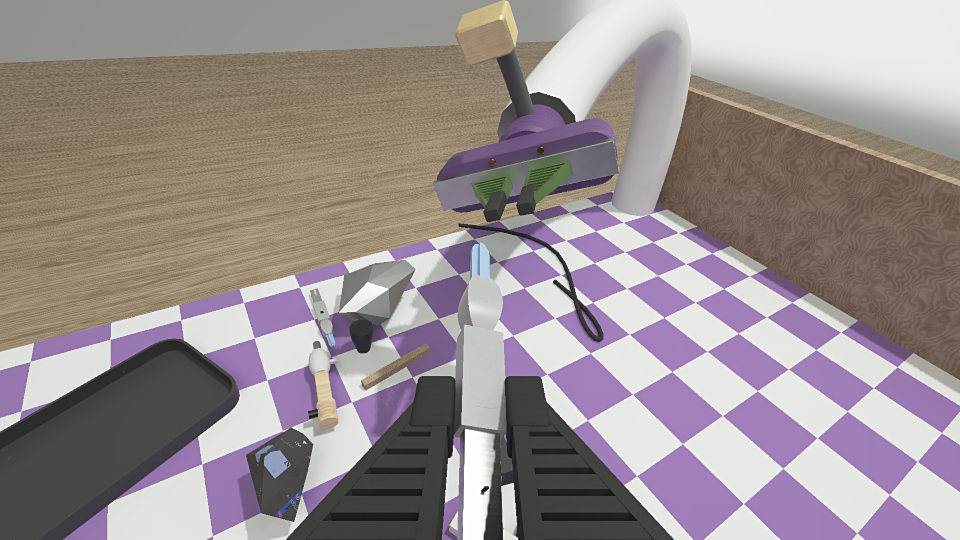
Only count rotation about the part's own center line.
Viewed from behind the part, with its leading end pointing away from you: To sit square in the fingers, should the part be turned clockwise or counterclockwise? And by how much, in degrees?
counterclockwise, 19 degrees
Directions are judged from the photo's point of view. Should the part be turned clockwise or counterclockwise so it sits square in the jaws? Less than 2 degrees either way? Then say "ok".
counterclockwise
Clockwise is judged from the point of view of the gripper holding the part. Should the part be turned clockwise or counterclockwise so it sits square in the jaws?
counterclockwise
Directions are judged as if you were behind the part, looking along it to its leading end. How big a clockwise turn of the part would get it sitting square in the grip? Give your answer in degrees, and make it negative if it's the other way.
-19
